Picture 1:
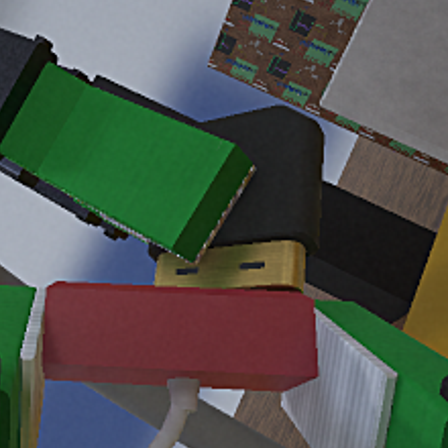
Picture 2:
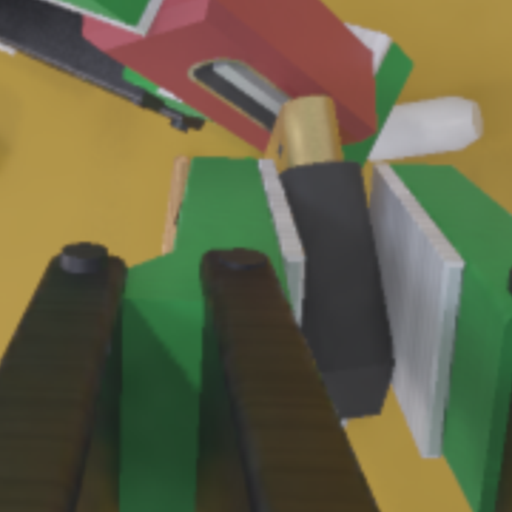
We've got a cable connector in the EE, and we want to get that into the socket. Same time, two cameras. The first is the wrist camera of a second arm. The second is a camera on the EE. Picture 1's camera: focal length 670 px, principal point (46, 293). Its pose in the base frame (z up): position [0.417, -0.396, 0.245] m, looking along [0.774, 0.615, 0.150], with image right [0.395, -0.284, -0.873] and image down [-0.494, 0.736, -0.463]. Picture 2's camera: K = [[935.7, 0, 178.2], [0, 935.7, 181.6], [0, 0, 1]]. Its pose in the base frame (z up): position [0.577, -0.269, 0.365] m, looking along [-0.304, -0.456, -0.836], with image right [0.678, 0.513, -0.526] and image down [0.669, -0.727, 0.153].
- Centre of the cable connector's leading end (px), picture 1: (223, 296)
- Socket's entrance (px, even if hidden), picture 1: (183, 301)
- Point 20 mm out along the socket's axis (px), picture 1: (183, 212)
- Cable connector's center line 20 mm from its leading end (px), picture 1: (232, 212)
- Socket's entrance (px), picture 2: (265, 105)
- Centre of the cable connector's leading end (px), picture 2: (294, 132)
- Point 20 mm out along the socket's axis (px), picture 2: (265, 234)
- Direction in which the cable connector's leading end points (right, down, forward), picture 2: [-0.12, -0.96, 0.27]
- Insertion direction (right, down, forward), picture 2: [0.03, -0.94, 0.33]
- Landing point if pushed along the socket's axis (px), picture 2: (294, 123)
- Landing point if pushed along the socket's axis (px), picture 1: (223, 303)

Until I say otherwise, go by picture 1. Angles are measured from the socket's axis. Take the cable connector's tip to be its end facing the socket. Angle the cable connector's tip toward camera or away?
away

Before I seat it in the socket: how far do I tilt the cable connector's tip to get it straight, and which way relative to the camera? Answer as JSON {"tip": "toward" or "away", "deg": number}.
{"tip": "away", "deg": 6}

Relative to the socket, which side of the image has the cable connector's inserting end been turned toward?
Left

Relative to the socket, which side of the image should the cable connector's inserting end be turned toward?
Right

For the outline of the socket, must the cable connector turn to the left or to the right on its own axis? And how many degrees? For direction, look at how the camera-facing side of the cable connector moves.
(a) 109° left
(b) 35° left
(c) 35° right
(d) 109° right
c

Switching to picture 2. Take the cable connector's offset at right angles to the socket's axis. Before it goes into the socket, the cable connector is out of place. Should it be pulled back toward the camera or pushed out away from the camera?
Pulled back
